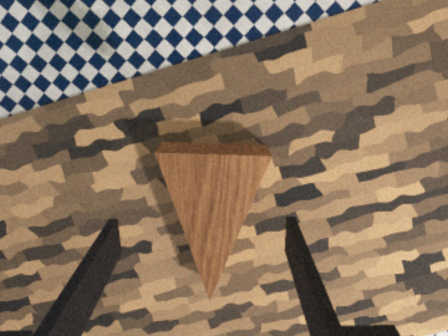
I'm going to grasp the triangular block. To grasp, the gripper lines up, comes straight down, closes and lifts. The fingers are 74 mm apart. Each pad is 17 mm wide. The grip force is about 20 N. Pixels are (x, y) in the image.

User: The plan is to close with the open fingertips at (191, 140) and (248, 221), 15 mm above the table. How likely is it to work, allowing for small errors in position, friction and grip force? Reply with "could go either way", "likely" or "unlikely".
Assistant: could go either way
